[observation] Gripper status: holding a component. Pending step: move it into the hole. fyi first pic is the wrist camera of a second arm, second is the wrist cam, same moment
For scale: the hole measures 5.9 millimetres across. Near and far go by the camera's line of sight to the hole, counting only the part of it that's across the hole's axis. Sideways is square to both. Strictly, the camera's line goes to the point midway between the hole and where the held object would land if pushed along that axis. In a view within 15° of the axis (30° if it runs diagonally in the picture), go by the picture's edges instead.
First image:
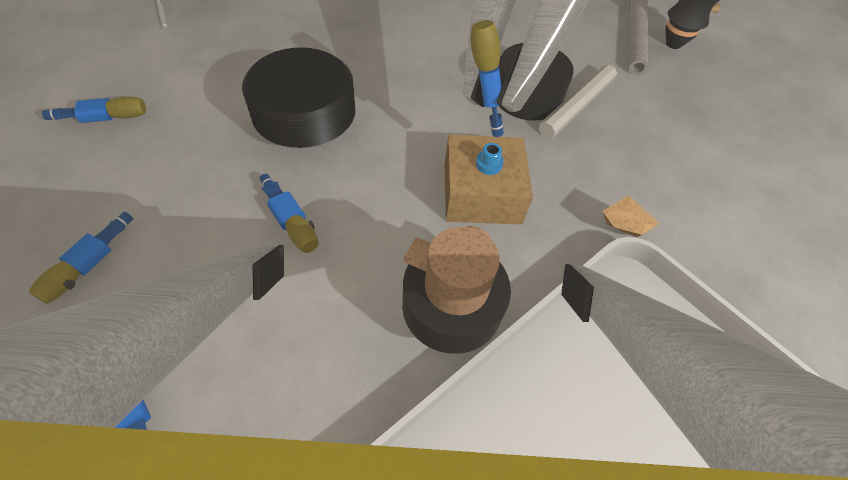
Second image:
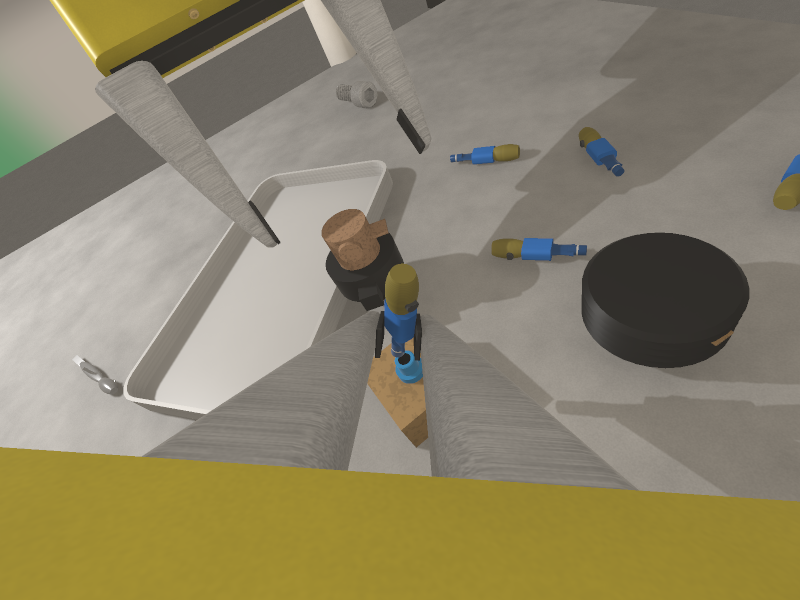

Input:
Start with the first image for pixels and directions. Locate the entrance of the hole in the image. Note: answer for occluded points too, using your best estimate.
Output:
(492, 149)
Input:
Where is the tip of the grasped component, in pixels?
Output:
(497, 133)
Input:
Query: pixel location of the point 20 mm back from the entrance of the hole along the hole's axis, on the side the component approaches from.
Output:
(500, 117)
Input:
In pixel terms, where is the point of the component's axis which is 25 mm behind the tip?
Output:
(490, 84)
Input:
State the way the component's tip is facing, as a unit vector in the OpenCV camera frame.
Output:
[0.22, 0.71, 0.67]
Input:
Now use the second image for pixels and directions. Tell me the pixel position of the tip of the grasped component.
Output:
(397, 352)
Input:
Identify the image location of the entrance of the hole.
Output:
(404, 358)
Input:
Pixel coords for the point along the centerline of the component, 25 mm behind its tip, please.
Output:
(399, 318)
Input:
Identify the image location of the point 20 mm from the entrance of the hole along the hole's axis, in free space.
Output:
(389, 334)
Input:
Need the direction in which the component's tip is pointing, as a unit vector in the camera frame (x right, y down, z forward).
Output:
[-0.04, 0.61, 0.79]
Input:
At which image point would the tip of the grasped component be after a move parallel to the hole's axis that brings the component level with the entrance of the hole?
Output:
(404, 362)
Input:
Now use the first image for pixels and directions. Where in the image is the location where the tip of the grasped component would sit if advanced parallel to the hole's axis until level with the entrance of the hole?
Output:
(494, 147)
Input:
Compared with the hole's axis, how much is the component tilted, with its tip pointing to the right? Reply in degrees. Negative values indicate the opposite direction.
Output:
19
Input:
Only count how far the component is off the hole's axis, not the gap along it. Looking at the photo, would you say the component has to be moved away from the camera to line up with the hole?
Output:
No
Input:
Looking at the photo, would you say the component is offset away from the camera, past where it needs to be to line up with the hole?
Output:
Yes
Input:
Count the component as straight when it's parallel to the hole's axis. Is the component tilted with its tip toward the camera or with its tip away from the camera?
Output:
It's tilted 9° with its tip toward the camera.
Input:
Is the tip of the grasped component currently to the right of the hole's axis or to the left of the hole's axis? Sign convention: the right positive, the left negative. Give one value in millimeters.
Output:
0.6
